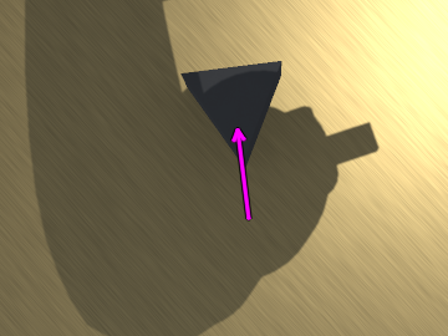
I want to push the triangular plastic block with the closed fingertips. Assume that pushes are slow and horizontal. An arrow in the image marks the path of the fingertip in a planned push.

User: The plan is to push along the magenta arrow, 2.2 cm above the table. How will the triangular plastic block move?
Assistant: It slides along with almost no turn.
